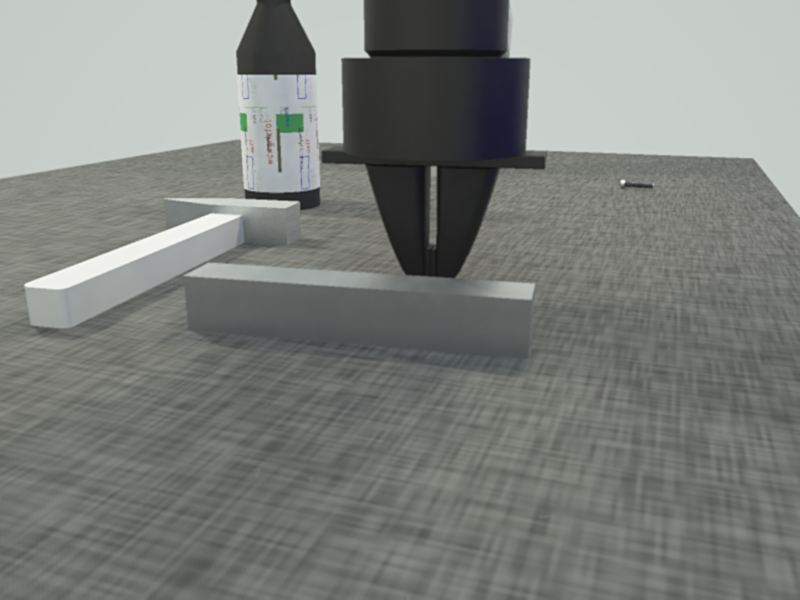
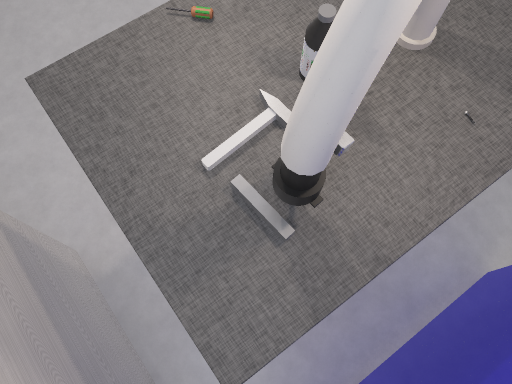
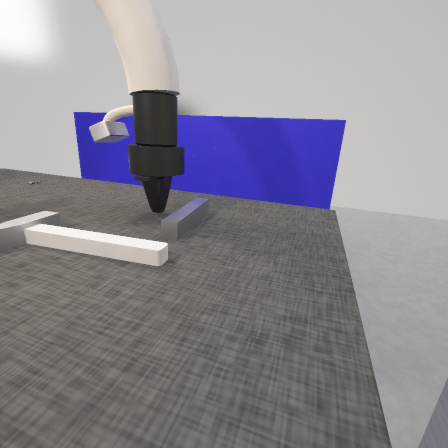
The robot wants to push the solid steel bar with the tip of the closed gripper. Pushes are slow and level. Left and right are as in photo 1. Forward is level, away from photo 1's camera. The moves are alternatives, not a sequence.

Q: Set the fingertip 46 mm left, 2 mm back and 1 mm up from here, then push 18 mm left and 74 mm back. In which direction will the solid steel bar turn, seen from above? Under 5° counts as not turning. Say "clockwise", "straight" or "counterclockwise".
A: counterclockwise

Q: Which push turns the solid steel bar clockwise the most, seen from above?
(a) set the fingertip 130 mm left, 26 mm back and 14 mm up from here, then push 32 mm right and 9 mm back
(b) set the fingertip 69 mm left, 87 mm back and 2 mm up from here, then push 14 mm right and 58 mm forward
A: (b)

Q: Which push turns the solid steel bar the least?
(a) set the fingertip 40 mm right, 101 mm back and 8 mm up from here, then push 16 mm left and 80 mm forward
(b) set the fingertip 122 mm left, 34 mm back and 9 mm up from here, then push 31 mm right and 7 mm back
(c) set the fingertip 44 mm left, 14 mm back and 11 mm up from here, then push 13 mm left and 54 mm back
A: (b)
